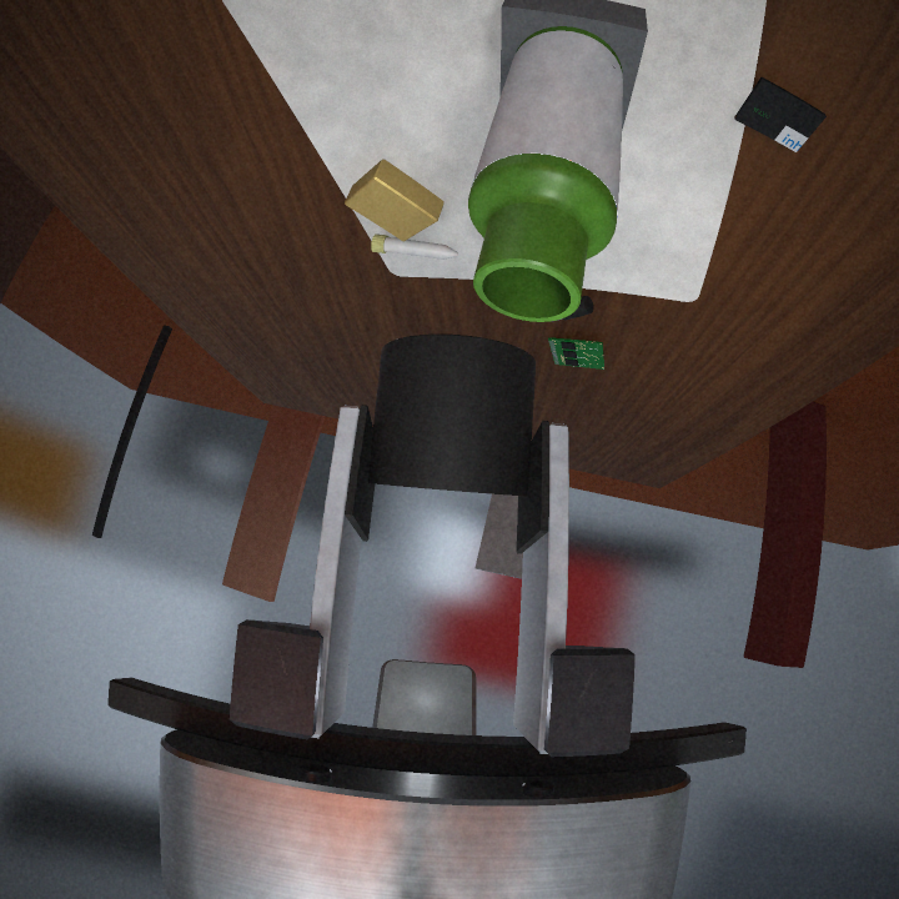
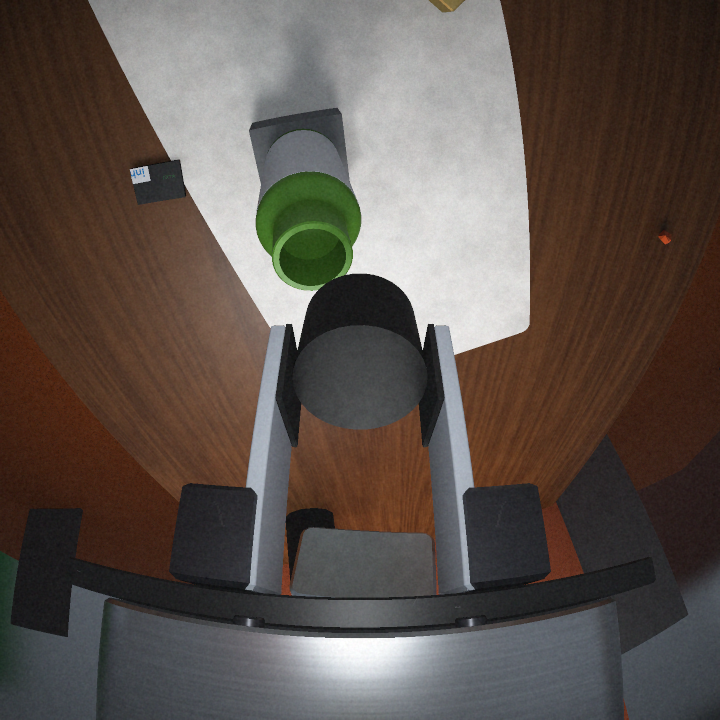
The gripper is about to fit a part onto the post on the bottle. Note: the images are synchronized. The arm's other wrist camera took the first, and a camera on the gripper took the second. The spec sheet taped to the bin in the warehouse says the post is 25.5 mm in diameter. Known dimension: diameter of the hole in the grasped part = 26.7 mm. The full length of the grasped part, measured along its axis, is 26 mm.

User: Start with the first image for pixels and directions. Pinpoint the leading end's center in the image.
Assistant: (458, 357)
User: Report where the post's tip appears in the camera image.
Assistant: (526, 294)
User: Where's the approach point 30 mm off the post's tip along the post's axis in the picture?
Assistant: (501, 412)
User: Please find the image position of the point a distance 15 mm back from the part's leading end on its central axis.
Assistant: (452, 432)
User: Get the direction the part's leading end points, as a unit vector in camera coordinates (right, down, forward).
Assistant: [0.08, -0.99, 0.08]
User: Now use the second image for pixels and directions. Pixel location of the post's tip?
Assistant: (312, 258)
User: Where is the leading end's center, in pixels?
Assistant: (359, 322)
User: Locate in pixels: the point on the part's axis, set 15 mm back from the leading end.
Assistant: (359, 354)
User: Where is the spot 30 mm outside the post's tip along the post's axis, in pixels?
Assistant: (320, 319)
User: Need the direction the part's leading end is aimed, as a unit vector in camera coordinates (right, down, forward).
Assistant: [0.00, -0.60, 0.80]
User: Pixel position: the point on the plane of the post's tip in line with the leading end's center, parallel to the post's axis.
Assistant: (348, 276)
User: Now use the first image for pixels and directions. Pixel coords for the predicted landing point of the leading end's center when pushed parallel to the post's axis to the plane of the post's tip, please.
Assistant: (482, 263)
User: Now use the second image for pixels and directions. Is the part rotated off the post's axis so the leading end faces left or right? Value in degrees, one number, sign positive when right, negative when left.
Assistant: 8
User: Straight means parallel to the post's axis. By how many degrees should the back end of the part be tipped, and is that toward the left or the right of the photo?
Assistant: 8°, toward the right.
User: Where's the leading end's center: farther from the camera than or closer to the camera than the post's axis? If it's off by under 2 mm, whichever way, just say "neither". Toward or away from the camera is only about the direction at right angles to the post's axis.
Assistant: farther
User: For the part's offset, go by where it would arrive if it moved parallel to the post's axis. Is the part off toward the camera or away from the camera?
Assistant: away from the camera
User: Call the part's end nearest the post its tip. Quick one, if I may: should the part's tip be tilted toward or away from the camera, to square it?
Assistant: Toward
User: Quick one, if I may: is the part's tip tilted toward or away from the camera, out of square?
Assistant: Away
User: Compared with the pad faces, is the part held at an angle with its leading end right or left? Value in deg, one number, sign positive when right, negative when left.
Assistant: 0
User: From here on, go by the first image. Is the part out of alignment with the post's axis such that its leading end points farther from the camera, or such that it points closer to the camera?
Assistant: closer
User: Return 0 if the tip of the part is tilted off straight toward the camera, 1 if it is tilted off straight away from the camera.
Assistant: 0
